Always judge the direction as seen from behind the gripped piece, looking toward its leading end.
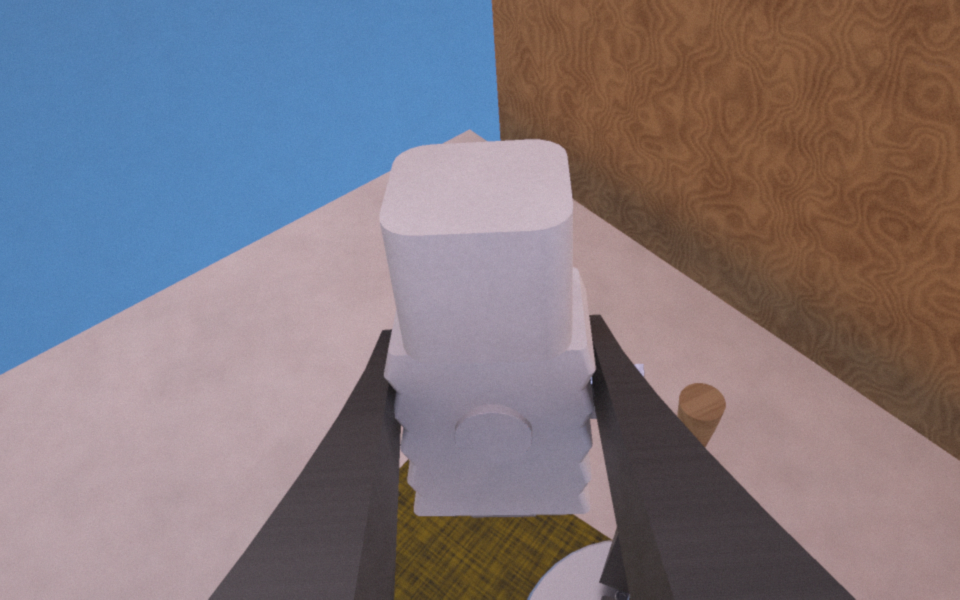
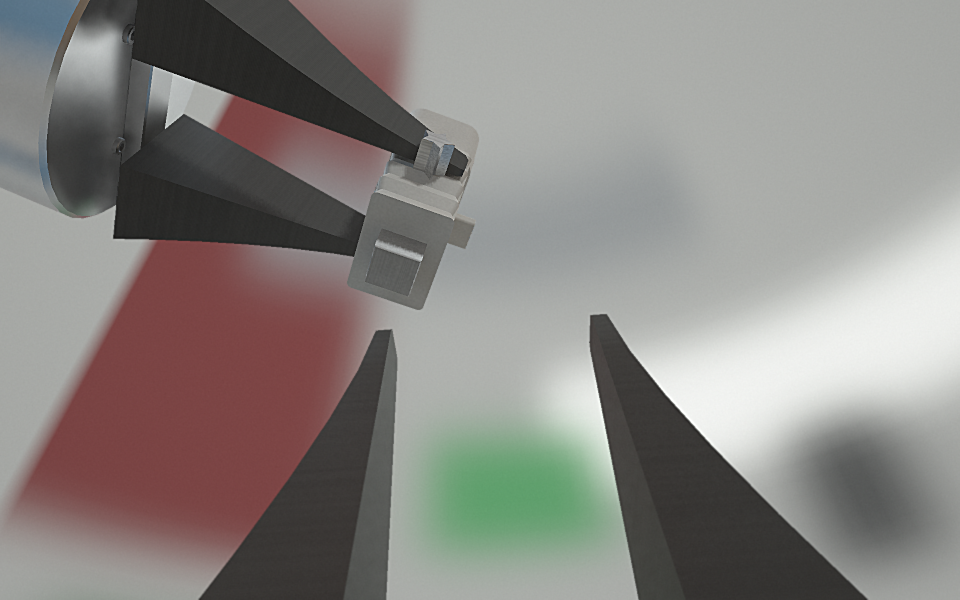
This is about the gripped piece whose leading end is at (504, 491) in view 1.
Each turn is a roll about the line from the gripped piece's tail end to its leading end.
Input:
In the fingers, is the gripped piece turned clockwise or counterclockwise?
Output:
clockwise
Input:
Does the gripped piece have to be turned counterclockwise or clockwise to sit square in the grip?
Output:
counterclockwise
